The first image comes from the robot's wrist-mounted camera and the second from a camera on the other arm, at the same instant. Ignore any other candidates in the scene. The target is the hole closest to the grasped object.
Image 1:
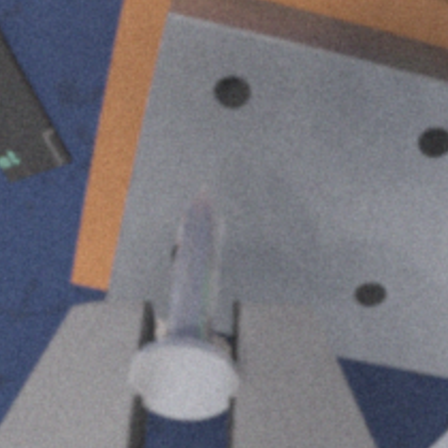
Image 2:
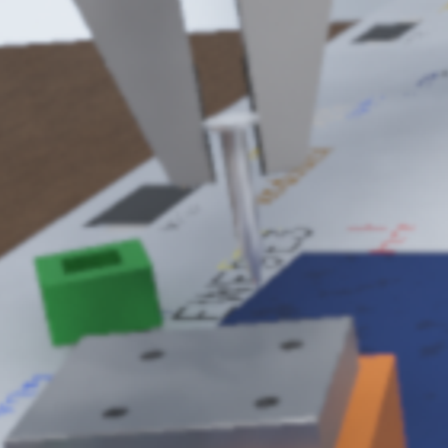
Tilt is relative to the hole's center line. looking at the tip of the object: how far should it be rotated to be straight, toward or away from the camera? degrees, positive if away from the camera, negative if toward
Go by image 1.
+2°

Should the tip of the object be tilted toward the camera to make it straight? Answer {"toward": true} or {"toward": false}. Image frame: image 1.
{"toward": false}

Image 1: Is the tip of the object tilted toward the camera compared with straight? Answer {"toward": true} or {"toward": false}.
{"toward": true}

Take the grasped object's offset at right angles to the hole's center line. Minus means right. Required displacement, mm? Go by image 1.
-1.5 mm

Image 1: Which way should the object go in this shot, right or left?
It should go right.
